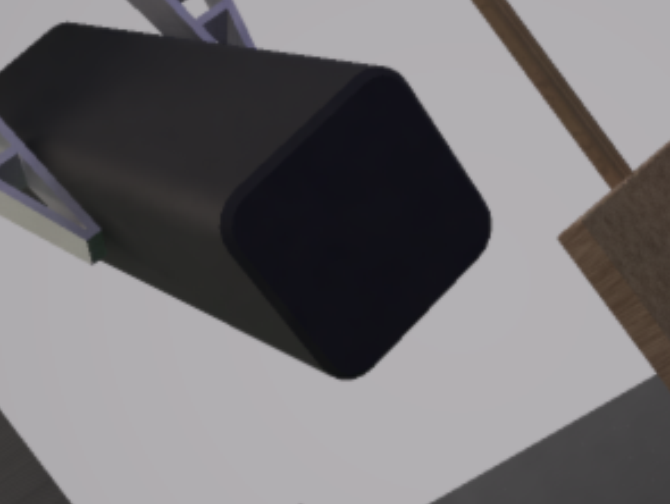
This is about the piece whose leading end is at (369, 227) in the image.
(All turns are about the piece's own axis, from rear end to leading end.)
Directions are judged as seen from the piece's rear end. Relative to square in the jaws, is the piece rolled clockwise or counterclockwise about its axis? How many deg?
6.5° clockwise
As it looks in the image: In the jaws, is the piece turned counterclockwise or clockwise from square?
Counterclockwise
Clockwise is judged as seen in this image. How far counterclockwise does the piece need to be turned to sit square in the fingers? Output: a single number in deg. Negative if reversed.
-6.5
